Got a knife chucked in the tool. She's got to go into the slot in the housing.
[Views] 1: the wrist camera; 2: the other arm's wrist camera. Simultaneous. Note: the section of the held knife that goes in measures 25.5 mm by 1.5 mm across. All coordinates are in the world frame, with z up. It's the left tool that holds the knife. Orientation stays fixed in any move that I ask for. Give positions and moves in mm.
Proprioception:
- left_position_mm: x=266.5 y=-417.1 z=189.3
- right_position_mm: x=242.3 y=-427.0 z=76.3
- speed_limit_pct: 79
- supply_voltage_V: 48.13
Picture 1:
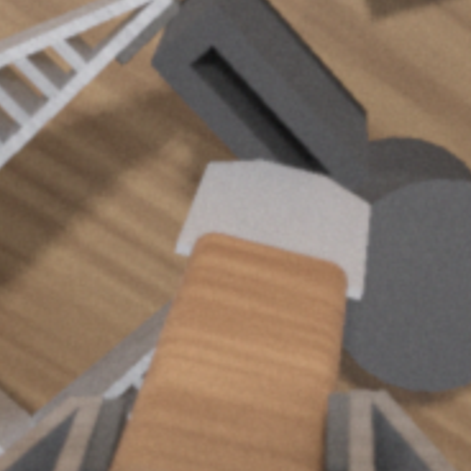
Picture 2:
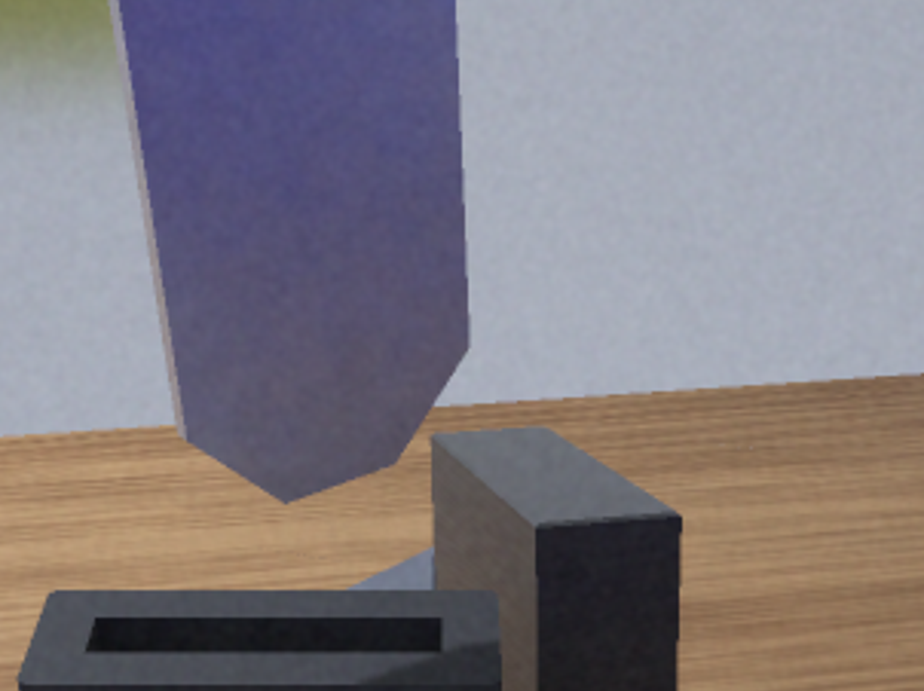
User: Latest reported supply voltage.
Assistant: 48.13 V
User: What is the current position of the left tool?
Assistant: x=266.5 y=-417.1 z=189.3
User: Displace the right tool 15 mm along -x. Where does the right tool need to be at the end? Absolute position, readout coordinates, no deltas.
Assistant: x=227.3 y=-427.0 z=76.3
